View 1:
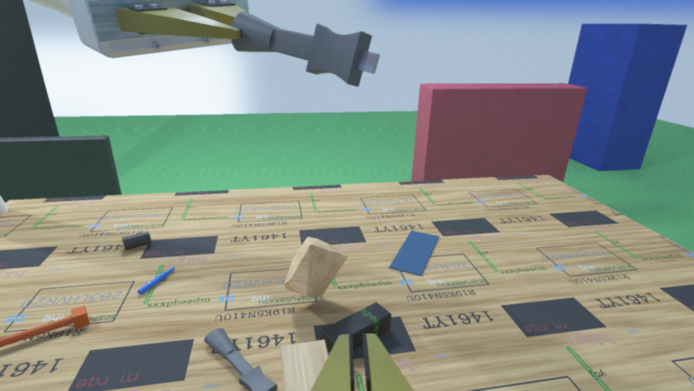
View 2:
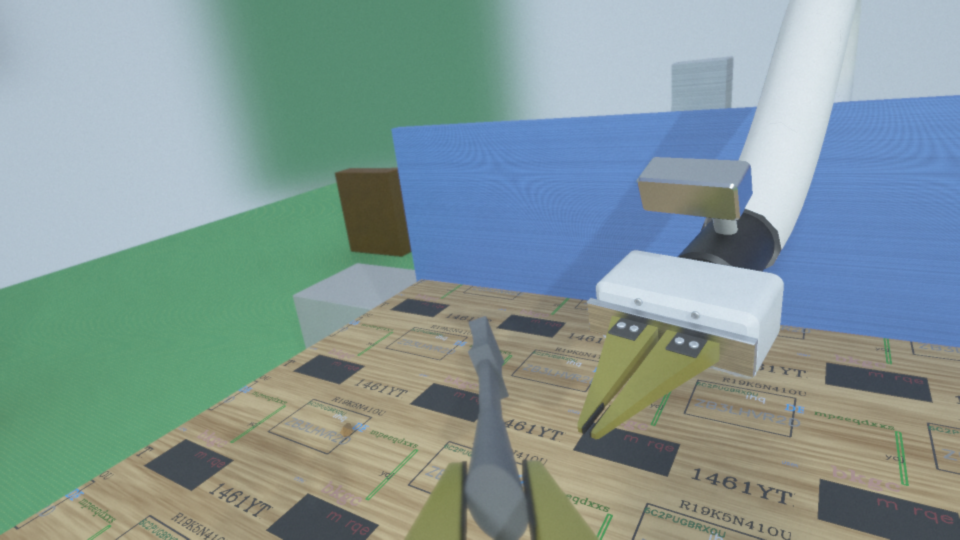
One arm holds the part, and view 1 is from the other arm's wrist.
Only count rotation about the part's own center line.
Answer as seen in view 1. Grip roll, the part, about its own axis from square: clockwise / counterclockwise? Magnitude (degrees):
clockwise, 19.9°
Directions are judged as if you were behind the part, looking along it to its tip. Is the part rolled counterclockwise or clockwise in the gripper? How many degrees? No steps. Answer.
counterclockwise, 19.9°
